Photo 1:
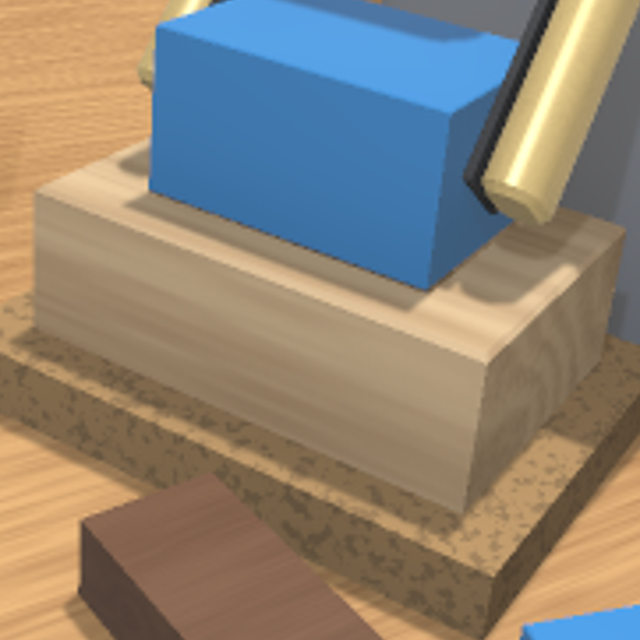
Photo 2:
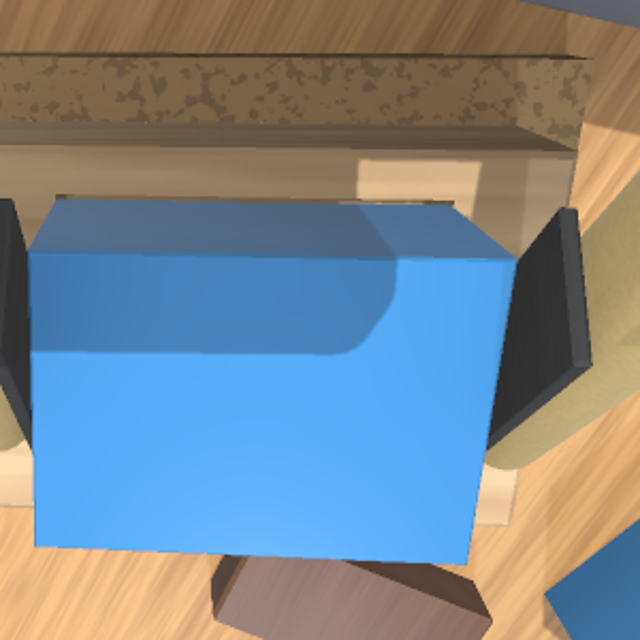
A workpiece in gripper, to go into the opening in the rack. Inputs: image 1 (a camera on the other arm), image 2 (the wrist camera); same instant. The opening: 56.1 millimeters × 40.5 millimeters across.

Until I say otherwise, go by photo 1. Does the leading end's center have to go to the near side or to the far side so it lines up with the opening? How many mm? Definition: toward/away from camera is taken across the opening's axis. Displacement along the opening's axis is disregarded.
Far side, 0.2 mm
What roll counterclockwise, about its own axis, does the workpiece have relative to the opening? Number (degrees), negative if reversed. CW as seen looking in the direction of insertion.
0
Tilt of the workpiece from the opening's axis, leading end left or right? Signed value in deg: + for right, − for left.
0
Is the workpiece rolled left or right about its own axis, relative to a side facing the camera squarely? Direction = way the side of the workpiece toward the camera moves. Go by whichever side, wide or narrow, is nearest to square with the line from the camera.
Left
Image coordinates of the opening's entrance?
(343, 201)
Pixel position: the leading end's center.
(342, 201)
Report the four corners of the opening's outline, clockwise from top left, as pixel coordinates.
(147, 191), (275, 128), (532, 211), (428, 294)
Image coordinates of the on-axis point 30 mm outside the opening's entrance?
(360, 43)
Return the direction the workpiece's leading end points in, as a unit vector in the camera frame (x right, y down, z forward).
[-0.10, 0.91, 0.41]
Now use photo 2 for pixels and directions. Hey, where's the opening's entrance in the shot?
(243, 332)
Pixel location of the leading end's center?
(242, 334)
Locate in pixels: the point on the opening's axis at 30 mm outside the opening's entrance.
(258, 410)
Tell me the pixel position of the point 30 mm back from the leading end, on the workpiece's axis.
(256, 412)
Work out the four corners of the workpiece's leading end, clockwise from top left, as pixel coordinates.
(56, 198), (450, 204), (415, 461), (59, 449)
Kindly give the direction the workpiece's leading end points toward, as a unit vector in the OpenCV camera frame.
[0.09, -0.38, 0.92]
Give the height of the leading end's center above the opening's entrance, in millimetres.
0.2 mm
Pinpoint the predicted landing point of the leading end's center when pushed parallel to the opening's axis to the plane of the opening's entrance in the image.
(242, 334)
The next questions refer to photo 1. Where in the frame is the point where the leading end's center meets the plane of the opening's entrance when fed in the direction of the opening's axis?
(341, 201)
